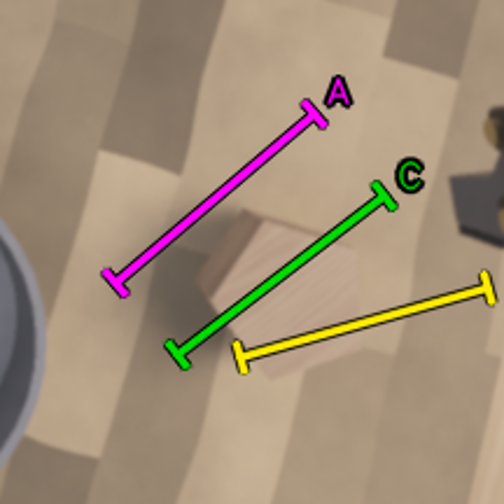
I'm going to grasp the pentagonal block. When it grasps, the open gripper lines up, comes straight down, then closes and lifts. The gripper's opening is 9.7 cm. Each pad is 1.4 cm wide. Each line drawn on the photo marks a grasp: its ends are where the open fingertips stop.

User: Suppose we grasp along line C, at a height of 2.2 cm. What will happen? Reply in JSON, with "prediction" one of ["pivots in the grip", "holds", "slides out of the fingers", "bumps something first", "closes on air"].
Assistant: {"prediction": "holds"}
